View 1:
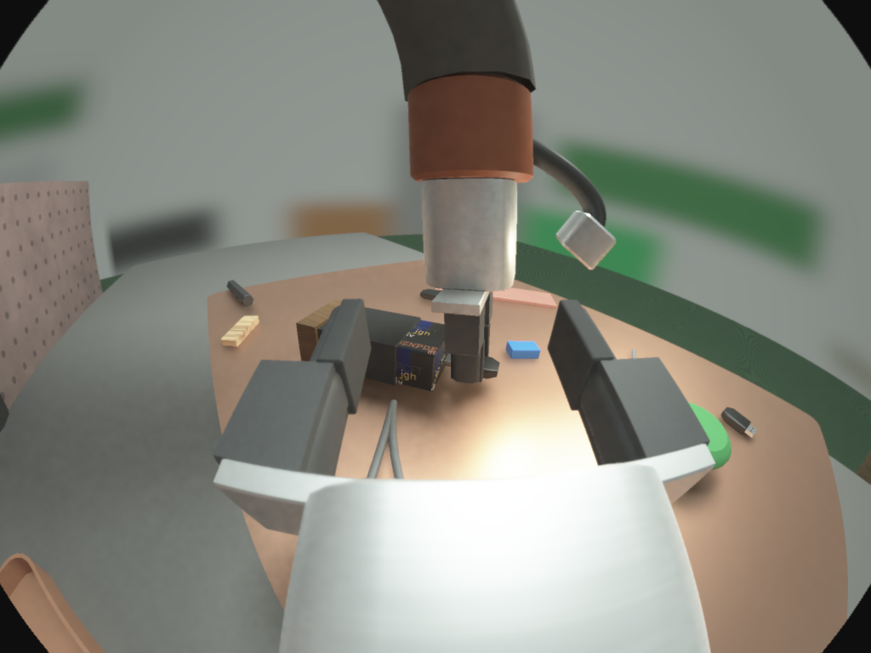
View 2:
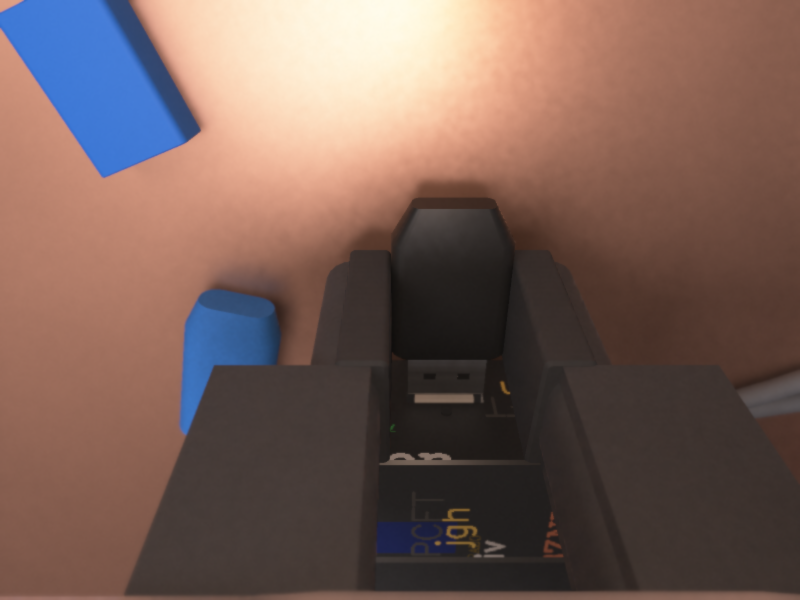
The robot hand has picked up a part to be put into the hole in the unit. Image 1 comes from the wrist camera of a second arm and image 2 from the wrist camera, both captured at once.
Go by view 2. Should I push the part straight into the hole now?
Yes. It's lined up and straight, so guide it straight in.
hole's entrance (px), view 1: [444, 358]
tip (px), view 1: [446, 359]
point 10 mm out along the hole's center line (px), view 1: [458, 361]
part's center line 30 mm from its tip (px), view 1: [488, 367]
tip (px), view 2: [444, 386]
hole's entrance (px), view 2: [444, 393]
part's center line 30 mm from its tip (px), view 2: [452, 241]
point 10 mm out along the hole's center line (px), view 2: [446, 350]
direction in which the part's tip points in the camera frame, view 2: [0.00, 0.86, 0.50]
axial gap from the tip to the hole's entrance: 2 mm
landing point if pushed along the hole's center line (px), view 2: [444, 393]
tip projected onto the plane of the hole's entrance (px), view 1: [444, 358]
